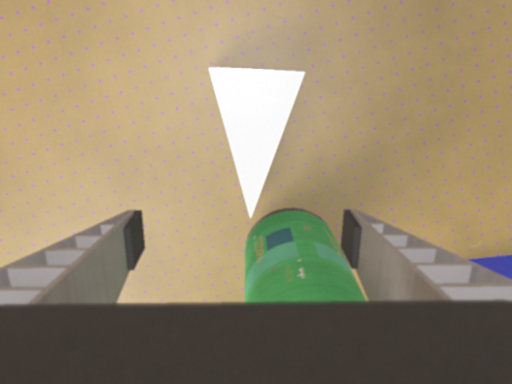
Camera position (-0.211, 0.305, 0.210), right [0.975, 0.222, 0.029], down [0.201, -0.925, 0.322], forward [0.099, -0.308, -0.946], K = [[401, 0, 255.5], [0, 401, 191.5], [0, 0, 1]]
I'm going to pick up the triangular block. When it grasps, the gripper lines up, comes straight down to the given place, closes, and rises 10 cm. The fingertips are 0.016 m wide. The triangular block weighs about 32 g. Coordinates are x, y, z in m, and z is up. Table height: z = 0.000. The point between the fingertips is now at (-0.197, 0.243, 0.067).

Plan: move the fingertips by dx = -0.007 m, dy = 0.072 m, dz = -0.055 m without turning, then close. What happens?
The fingers miss it, and close on air.

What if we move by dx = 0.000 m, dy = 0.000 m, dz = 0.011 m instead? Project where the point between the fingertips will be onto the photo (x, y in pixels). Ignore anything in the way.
(243, 240)

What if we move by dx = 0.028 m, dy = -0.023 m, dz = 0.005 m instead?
(299, 298)

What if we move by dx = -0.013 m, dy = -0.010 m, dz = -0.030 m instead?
(211, 216)

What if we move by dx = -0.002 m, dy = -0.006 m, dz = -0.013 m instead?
(236, 228)

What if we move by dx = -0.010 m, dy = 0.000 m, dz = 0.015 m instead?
(216, 241)

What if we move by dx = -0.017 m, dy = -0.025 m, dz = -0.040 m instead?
(200, 234)

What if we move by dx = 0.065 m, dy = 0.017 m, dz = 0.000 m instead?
(413, 222)
